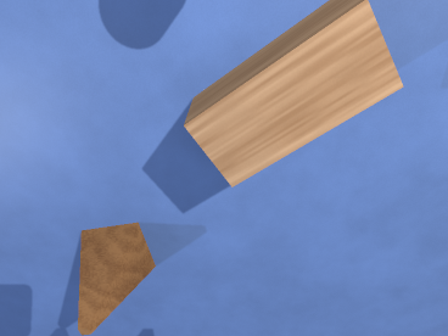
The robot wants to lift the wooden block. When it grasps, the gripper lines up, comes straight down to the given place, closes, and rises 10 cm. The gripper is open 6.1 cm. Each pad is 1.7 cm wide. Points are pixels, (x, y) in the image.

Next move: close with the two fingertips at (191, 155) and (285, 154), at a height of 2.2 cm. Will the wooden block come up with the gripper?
No.
